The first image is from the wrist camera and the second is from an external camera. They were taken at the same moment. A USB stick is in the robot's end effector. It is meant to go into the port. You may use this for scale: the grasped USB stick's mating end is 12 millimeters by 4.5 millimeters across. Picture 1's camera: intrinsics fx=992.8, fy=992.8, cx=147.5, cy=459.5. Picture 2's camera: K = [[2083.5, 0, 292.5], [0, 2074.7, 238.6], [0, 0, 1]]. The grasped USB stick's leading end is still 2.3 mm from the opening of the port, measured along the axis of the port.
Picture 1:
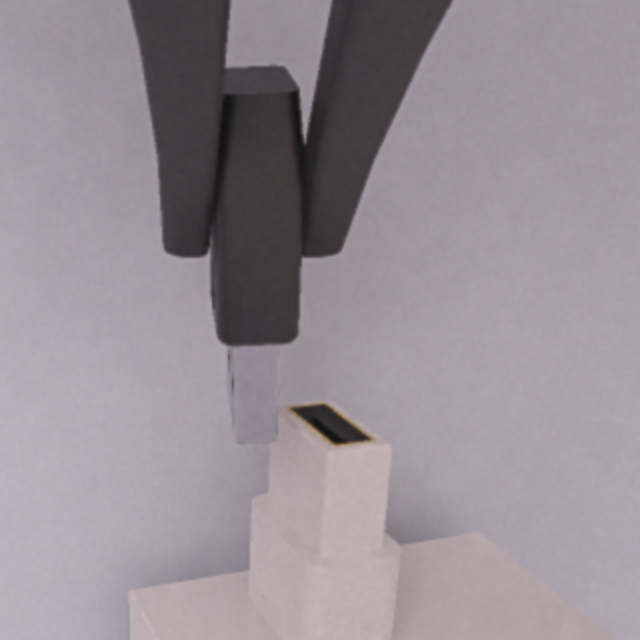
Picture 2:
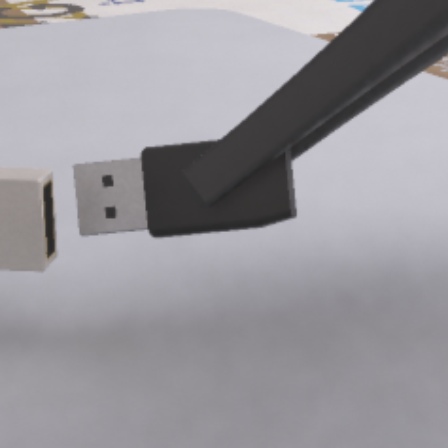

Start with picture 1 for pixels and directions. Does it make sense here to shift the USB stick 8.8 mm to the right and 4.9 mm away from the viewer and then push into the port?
No. Swing the USB stick's rear end 8 degrees away from the viewer, pivoting on its leading end. Turn it 17 degrees anticlockwise, as seen from its rear end. Then make that move, and push it straight in.
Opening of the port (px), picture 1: [329, 423]
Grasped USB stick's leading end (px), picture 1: [251, 417]
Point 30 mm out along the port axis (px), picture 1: [347, 154]
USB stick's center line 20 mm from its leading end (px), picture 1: [253, 244]
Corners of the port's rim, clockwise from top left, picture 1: [288, 408], [324, 403], [373, 440], [334, 445]
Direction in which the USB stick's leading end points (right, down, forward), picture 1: [0.05, 0.85, 0.52]
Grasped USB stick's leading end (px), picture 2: [79, 200]
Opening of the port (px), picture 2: [49, 220]
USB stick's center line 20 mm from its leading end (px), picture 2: [196, 188]
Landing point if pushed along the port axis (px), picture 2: [65, 200]
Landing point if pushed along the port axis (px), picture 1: [250, 435]
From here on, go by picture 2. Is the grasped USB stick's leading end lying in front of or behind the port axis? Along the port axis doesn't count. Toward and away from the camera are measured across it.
Behind
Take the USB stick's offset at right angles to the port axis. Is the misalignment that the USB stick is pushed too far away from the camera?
Yes
